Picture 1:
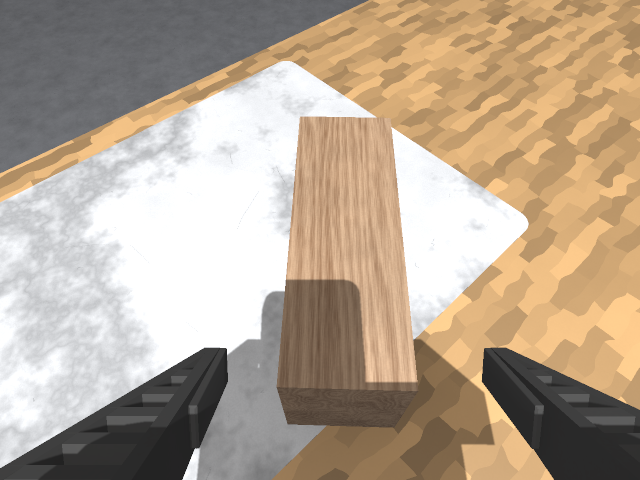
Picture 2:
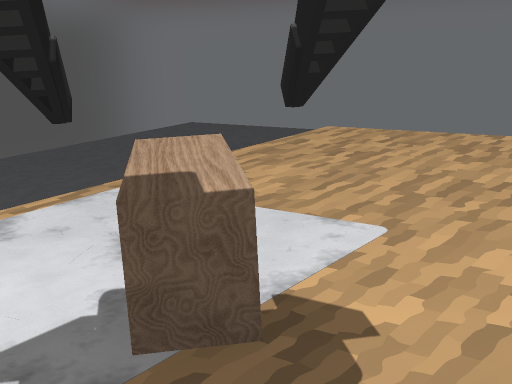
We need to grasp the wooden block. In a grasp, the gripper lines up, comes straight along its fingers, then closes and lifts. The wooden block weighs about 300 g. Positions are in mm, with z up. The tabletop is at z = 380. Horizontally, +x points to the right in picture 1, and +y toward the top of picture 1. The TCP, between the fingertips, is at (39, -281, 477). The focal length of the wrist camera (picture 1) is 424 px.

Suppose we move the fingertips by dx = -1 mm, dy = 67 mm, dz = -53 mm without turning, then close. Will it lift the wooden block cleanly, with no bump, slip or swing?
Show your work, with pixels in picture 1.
Open fingertips: (261, 265) and (415, 265)
Their height above the table: 44 mm
Way in: clear.
The fingers overlap it by 32 mm from their tips.
Width at the pads: 52 mm
Once gripped, the pads press on it head-on.
Weight: about 300 g
Center of mass: (343, 259)
The pads can hold that.
Answer: Yes

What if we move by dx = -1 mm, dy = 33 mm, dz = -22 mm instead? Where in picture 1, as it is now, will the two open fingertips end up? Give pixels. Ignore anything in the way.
(246, 297) and (442, 297)

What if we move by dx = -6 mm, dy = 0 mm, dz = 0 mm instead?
(206, 364) and (460, 364)

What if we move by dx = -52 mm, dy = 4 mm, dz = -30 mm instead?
(99, 382) and (309, 382)

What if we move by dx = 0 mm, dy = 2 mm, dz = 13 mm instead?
(219, 339) and (495, 339)

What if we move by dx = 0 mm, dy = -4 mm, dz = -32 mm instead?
(242, 406) and (456, 406)

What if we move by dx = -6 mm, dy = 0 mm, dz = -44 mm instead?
(233, 402) and (431, 402)
